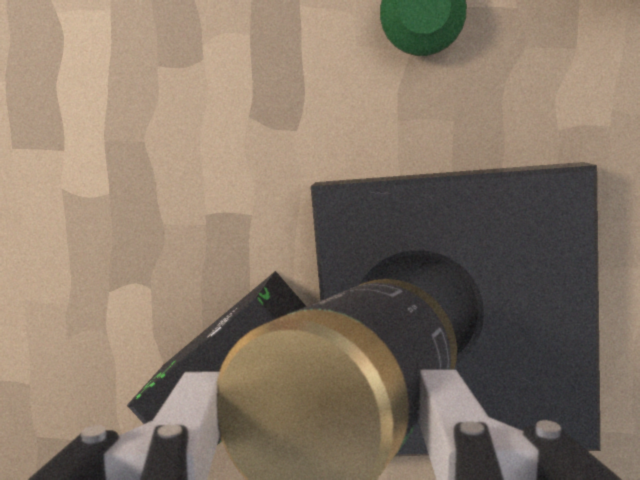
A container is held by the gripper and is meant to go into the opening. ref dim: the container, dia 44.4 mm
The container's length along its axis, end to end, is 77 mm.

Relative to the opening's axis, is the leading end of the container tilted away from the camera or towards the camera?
Away
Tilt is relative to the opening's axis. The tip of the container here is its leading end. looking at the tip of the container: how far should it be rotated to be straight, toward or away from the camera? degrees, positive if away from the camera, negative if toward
-7°
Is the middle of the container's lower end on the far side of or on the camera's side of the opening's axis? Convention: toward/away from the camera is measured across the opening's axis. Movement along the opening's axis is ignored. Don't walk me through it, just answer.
Camera's side
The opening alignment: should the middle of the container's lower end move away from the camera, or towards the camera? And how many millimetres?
Away, 1.1 mm
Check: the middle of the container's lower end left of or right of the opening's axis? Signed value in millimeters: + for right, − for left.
-10.2
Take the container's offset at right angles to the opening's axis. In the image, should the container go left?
No
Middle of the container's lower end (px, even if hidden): x=390, y=344
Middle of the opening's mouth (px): x=417, y=314
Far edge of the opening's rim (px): x=421, y=370
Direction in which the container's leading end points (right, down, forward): [0.38, -0.07, 0.92]
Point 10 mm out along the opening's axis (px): x=418, y=321
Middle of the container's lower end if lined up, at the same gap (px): x=422, y=346
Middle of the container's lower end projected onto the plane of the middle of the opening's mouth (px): x=390, y=313
